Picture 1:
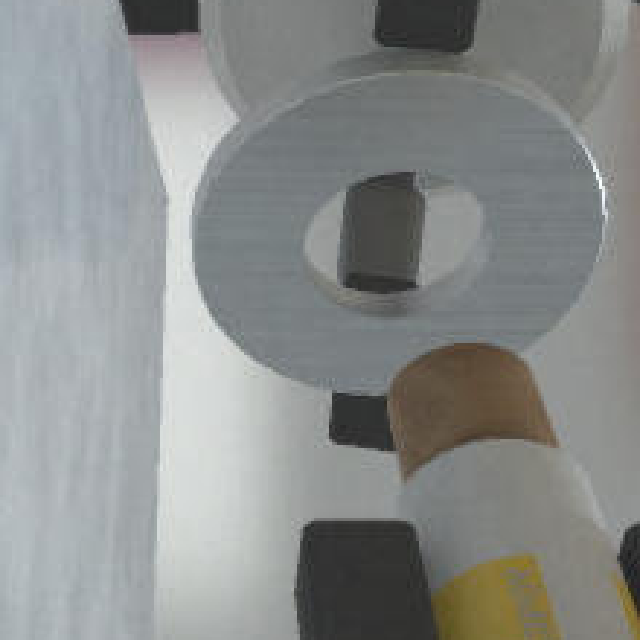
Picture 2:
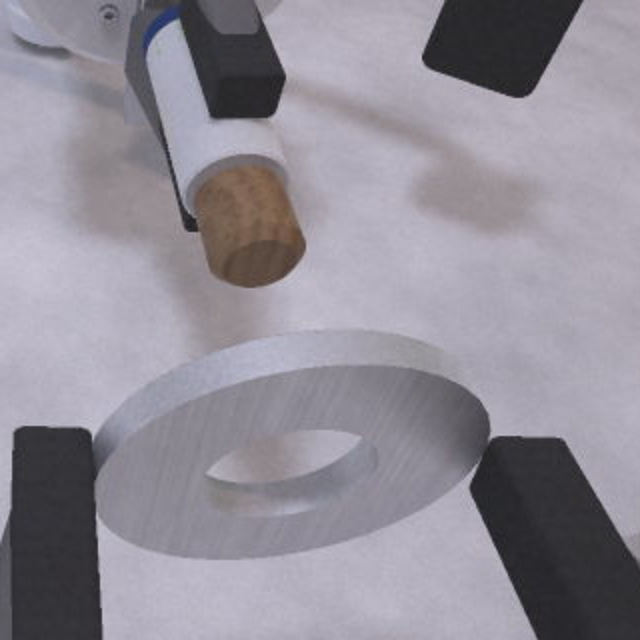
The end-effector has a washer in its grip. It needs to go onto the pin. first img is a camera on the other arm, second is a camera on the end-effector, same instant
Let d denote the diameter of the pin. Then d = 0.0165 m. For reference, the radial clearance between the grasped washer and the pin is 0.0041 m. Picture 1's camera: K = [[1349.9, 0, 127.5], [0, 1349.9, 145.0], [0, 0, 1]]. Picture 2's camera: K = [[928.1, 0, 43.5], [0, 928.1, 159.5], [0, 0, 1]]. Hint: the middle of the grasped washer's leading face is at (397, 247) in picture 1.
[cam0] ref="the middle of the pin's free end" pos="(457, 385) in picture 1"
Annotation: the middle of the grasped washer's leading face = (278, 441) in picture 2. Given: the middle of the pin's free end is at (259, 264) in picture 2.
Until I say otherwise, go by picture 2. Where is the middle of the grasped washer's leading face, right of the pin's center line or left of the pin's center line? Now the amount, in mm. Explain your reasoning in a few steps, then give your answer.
Leading end at (278, 441), pin at (259, 264)
Gap along the axis ≈ 31.3 mm
Pushed straight on, it lands at (229, 269)
Its miss has a component of 30.7 px left
Scale that way ≈ 6.11 px/mm
Offset = 30.7 / 6.11 = 5.0 mm
So: Left, 5.0 mm
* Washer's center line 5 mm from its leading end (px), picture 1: (391, 224)
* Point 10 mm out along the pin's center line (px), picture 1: (440, 326)
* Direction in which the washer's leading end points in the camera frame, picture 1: [-0.01, 0.56, -0.83]
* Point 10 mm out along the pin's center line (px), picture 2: (275, 313)
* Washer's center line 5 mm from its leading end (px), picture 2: (288, 474)
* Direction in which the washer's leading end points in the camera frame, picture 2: [-0.09, -0.70, 0.71]
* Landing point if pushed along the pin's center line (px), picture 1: (441, 417)
